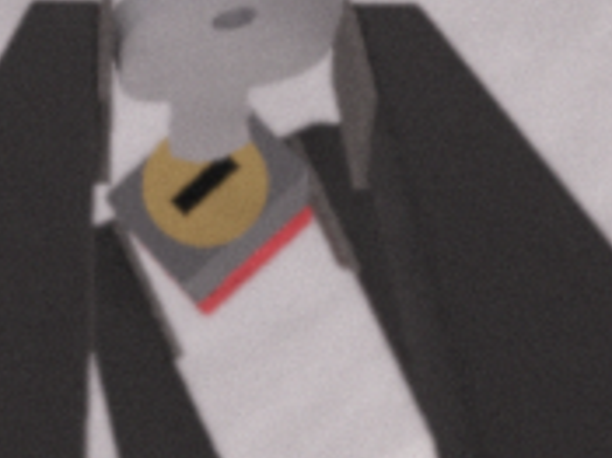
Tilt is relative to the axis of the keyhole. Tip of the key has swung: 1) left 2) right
1
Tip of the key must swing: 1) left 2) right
2
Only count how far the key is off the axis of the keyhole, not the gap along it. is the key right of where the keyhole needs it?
yes
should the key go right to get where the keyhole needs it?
no
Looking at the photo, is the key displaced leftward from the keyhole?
No
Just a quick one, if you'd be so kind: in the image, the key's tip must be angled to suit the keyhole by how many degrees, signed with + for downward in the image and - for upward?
-10°
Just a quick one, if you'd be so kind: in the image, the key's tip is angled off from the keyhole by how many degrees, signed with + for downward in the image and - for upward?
+10°
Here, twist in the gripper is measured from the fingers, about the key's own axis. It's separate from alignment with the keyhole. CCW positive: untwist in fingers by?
-12°
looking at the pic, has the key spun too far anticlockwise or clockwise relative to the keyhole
clockwise
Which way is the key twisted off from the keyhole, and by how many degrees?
Clockwise, 29°
